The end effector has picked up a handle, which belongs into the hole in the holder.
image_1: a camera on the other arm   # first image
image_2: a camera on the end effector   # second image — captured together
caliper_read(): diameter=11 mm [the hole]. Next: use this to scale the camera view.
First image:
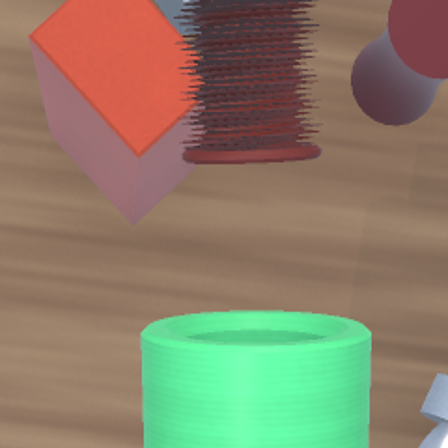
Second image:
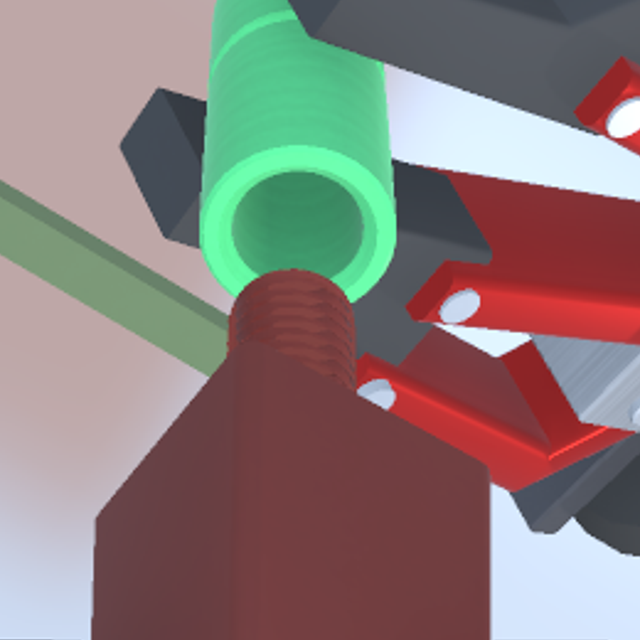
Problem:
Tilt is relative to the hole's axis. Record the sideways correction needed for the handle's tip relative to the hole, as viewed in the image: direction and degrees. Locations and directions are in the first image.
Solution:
Left, 2°
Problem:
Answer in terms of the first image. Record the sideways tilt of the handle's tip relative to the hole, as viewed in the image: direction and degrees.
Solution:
Right, 2°
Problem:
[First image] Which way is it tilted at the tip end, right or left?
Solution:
right
